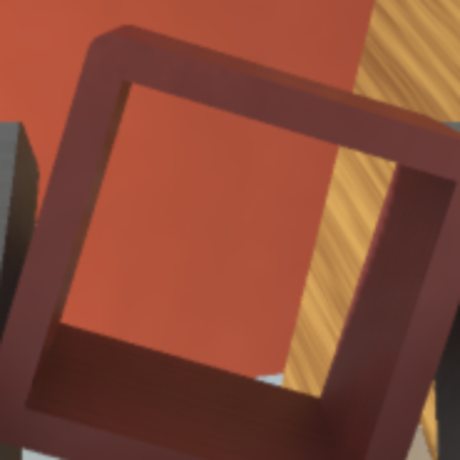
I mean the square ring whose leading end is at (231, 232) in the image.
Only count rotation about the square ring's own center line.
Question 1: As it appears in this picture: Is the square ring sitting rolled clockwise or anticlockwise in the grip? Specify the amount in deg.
Clockwise, 17°
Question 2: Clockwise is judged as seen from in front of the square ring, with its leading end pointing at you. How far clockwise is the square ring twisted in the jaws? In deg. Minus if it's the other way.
-17
